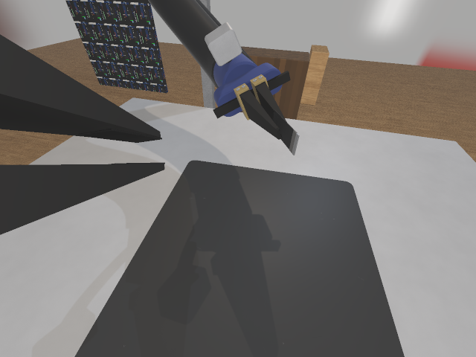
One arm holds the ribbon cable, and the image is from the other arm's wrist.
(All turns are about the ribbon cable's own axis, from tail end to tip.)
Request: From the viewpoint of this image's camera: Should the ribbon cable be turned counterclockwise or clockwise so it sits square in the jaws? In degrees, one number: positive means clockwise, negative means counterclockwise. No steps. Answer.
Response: -23
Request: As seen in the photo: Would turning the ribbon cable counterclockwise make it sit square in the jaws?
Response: Yes
